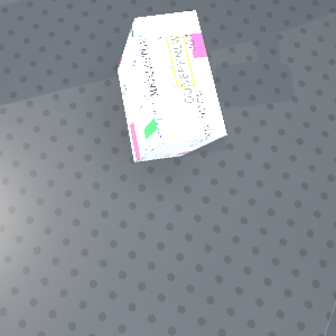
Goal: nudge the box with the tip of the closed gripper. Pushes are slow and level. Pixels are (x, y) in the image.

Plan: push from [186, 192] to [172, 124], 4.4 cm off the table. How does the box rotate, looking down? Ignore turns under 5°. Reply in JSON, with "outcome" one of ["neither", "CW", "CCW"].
{"outcome": "neither"}
